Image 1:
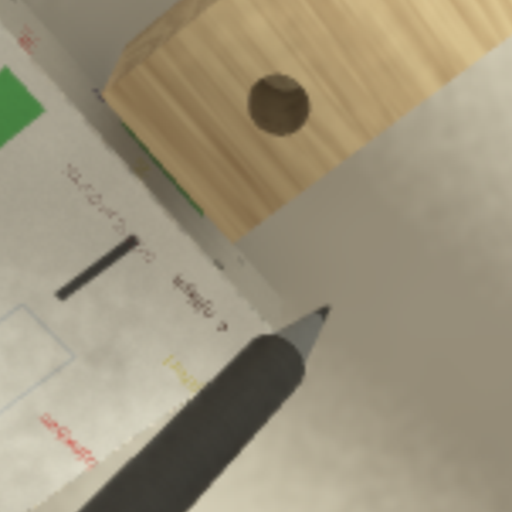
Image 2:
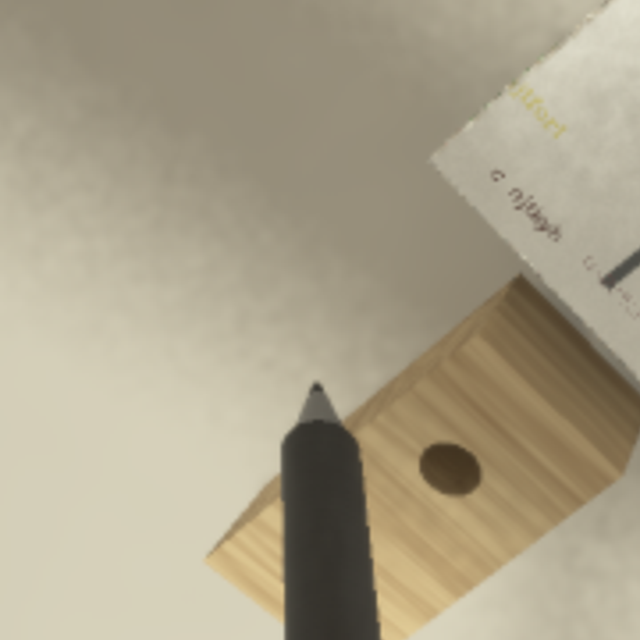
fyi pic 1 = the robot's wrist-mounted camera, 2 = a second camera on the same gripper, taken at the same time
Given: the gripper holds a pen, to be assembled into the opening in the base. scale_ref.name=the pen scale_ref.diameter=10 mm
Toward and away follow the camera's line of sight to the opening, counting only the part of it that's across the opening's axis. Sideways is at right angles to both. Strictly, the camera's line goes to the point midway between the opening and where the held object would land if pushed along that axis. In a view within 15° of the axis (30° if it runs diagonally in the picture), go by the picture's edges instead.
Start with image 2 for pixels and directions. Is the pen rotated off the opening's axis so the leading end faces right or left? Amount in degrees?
left, 16°
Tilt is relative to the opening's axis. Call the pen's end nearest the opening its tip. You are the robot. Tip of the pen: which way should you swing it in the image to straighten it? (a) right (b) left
a
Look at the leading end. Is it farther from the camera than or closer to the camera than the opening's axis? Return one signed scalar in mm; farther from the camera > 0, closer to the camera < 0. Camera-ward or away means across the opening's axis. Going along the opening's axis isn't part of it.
-14.4
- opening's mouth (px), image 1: [278, 105]
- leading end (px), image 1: [327, 307]
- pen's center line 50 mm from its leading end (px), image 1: [196, 446]
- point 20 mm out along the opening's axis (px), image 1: [272, 146]
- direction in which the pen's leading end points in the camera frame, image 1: [0.27, -0.51, 0.82]
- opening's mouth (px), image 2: [450, 469]
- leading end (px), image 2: [316, 384]
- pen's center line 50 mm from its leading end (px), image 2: [327, 551]
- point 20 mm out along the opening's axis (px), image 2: [416, 525]
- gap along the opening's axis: 23.3 mm
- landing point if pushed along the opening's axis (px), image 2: [367, 326]
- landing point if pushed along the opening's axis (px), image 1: [330, 250]
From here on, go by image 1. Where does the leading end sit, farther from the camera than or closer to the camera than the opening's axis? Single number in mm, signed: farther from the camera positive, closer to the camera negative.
+24.9
